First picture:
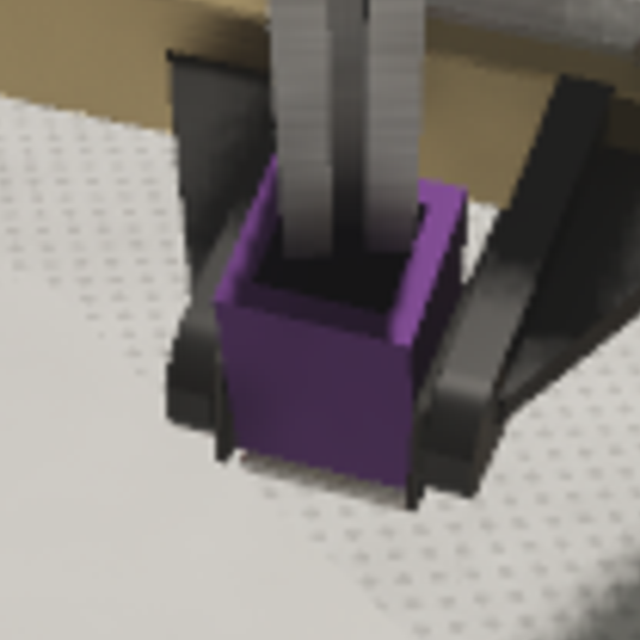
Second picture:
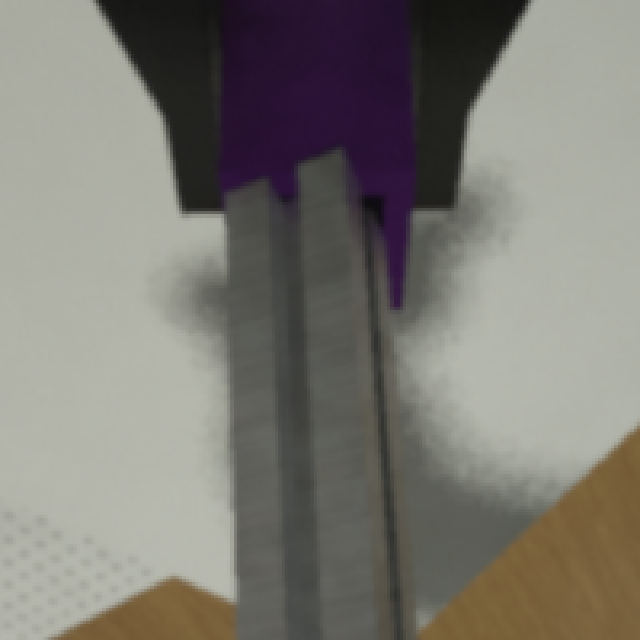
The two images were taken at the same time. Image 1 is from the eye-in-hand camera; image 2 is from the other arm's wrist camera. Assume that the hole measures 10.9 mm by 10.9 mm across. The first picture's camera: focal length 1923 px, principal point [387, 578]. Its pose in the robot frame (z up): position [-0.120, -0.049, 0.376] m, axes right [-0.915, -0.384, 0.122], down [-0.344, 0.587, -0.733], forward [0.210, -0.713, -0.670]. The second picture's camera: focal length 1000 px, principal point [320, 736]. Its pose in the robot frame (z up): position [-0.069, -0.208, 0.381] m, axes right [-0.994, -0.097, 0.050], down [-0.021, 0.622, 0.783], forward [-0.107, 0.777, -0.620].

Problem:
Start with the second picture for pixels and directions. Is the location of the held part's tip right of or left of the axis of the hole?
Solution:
left
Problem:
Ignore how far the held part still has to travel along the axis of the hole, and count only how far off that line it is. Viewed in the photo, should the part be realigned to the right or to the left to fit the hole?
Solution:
Right
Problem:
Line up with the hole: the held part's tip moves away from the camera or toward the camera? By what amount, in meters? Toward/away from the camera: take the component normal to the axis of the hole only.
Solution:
away, 0.0036 m
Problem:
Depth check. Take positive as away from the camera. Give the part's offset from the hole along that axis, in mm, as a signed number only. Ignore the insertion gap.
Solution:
-3.6
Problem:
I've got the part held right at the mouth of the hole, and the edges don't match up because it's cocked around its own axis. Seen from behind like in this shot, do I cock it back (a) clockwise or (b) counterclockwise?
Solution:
a
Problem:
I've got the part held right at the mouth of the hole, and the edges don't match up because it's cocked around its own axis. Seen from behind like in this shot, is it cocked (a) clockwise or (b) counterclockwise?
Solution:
b
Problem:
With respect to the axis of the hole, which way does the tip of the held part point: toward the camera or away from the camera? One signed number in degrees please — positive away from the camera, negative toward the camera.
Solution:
0
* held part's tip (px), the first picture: [345, 202]
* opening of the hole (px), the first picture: [341, 243]
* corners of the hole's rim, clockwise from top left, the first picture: [296, 174], [430, 204], [389, 315], [251, 283]
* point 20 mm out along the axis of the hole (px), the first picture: [328, 57]
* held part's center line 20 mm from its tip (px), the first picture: [342, 14]
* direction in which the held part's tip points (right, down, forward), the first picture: [-0.01, 0.46, 0.89]
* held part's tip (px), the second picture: [307, 218]
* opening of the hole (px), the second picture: [318, 247]
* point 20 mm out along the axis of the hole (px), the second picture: [321, 450]
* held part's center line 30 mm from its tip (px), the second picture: [325, 546]
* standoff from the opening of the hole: 0.0004 m
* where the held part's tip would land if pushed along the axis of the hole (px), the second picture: [307, 214]
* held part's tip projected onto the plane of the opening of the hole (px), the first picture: [345, 205]
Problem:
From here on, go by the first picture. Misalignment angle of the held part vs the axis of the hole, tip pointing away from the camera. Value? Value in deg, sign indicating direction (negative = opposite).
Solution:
1
